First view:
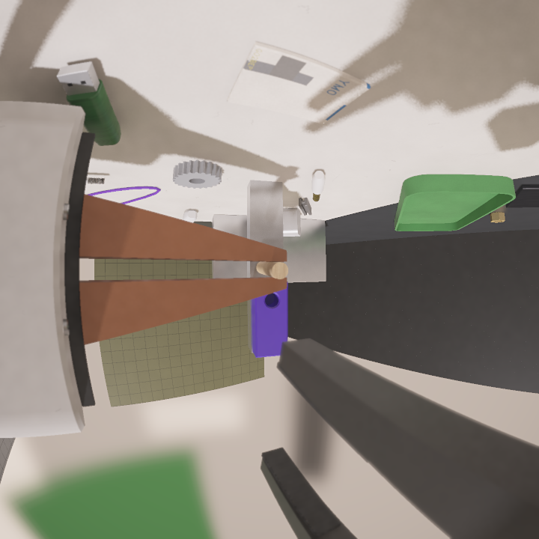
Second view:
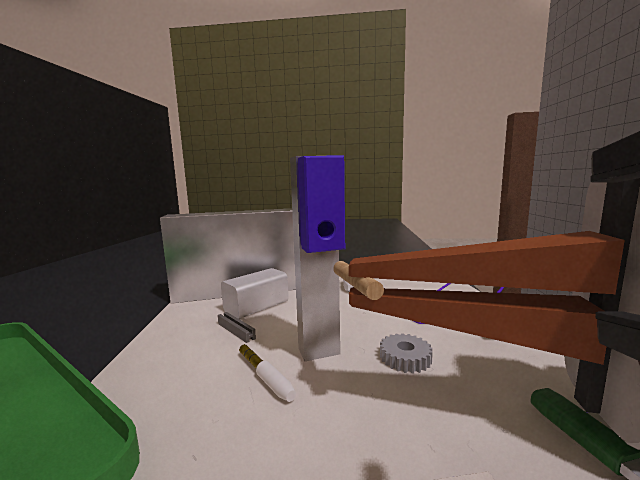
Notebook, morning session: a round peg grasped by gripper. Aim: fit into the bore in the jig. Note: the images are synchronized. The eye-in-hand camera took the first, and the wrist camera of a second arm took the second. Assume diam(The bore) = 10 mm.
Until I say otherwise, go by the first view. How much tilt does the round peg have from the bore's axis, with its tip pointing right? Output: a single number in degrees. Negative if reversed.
-0.2
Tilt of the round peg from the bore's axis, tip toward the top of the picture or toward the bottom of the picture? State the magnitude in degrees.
up, 2.5°
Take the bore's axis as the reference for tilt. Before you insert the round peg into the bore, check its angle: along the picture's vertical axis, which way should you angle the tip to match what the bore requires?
Down
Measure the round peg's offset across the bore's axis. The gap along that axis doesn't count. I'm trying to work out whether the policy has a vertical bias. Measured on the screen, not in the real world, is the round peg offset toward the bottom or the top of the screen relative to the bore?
Top
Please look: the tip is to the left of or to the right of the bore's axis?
left
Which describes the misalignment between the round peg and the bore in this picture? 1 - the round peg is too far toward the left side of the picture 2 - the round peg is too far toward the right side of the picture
1
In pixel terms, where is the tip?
(262,267)
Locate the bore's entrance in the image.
(272,300)
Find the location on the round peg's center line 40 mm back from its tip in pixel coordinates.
(277,270)
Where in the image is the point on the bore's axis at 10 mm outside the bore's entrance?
(275,302)
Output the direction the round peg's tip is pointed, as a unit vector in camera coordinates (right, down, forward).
[-0.23, -0.05, 0.97]
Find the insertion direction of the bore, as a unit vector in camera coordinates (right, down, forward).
[-0.22, 0.00, 0.97]
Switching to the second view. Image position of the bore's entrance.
(326,230)
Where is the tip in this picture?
(340,268)
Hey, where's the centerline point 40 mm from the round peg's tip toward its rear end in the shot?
(370,287)
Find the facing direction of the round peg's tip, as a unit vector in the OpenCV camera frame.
[-0.29, -0.13, 0.95]
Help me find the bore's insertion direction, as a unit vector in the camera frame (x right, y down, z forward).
[-0.29, -0.17, 0.94]
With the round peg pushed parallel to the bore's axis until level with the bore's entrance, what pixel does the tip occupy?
(338,266)
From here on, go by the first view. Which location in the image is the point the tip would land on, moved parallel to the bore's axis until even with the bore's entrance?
(261,267)
